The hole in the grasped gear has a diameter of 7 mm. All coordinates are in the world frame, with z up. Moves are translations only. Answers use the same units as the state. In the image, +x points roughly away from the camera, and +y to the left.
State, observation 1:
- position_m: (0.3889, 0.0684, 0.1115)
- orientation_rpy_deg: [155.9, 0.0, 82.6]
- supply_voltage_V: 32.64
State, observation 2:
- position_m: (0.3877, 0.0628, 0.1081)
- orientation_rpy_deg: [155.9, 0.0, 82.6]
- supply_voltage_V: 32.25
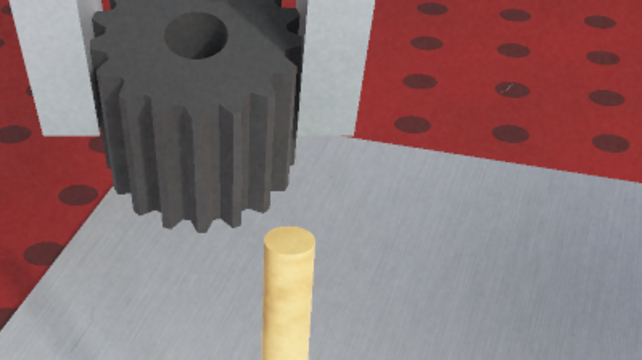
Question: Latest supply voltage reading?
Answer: 32.25 V
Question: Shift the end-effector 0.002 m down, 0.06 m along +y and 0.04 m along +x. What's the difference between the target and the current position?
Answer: (0.0400, 0.0600, -0.0020)
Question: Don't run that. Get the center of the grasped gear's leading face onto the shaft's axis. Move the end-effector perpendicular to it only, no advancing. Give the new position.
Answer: (0.3842, 0.0517, 0.1081)
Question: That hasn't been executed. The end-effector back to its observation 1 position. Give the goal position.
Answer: (0.3889, 0.0684, 0.1115)
